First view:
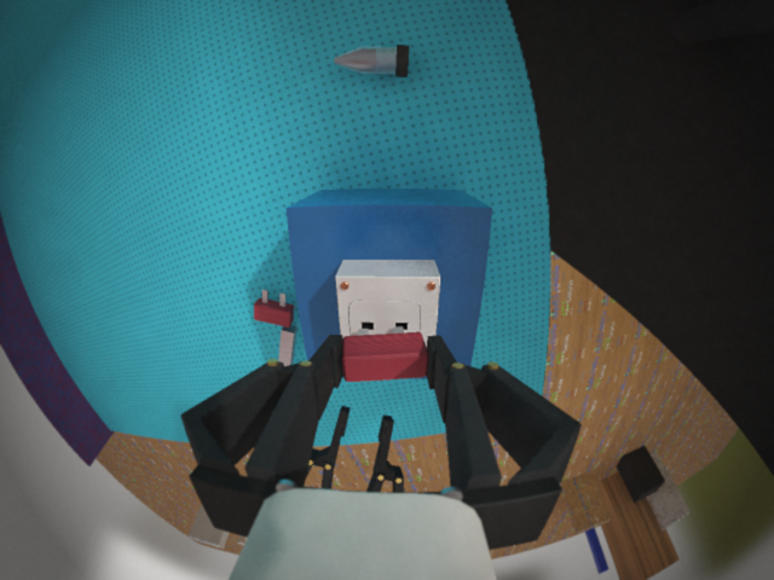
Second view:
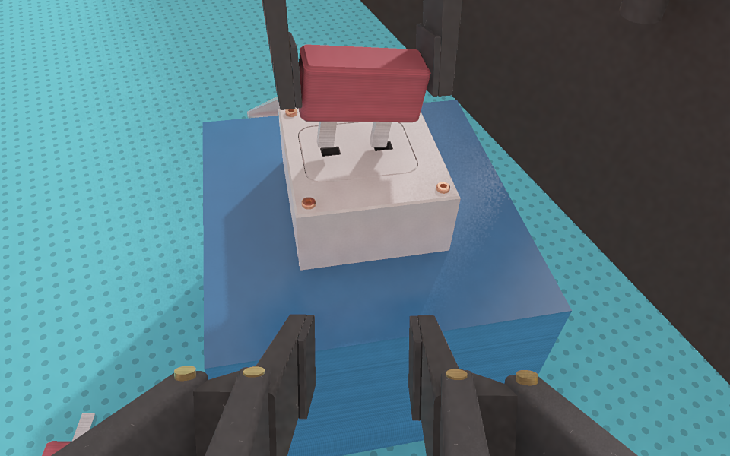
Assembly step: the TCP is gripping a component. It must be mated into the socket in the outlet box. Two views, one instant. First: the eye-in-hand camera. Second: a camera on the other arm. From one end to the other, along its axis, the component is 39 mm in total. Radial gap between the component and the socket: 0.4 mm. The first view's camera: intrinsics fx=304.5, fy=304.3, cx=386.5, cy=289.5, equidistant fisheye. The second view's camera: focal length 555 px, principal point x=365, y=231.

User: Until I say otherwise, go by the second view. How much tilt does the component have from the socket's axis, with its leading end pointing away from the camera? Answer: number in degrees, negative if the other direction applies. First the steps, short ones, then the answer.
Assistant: If it were straight, the component would be seen about 52° from end-on
It's seen about 54° from end-on
Its tail end leans 54 - 52 = 2° further from the camera, so its leading end points nearer to the camera
Final answer: -2

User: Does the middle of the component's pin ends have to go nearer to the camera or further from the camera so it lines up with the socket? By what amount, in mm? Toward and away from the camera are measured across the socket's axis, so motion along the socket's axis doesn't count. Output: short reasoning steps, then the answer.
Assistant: The second view: leading end at x=351, y=145, socket at x=356, y=148
The first view: leading end at x=380, y=330, socket at x=384, y=326
Let g be the gap along the axis, d the offset away from the second view's camera, and s the offset to the right in the second view
s ≈ -2.2 mm
In the second view it looks 1.3 mm out along the axis: 0.78 g + 0.62 d = 1.3
In the first view it looks 2.7 mm out along the axis: 0.53 g - 0.84 d + 0.12 s = 2.7
Solving: g = 3.0 mm, d = -1.6 mm
Final answer: 1.6 mm further

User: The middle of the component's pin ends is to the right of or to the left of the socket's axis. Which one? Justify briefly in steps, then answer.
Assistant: Leading end at x=351, y=145, socket at x=356, y=148
Gap along the axis ≈ 3.0 mm
Pushed straight in, it lands at x=351, y=151
Its miss has a component of 5.3 px to the left
Scale that way ≈ 2.43 px/mm
Offset = 5.3 / 2.43 = 2.2 mm
Final answer: Left

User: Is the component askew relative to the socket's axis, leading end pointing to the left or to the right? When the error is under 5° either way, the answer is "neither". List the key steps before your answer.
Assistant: Leading end at x=351, y=145
30 mm back along its center line: x=362, y=80
If it were straight, that would be at x=352, y=80
The difference has a component of 9.6 px to the right
At about 2.71 px/mm, that's 9.6 / 2.71 = 3.5 mm
Its tail end leans asin(3.5 / 30) = 7° that way, so its leading end points to the left
Final answer: Left
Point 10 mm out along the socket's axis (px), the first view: x=384, y=334
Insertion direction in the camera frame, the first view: [0.02, -0.43, 0.90]
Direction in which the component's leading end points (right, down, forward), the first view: [-0.10, -0.42, 0.90]
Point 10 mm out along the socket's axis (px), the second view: x=357, y=128
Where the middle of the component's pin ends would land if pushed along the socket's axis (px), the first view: x=380, y=327
